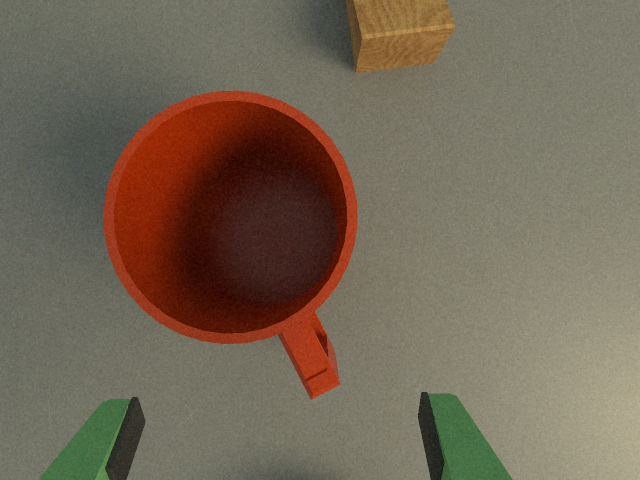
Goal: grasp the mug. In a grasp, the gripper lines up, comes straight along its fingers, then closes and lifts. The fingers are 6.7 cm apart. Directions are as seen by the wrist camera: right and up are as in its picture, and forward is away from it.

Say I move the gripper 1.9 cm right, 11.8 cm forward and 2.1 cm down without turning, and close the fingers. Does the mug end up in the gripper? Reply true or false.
false
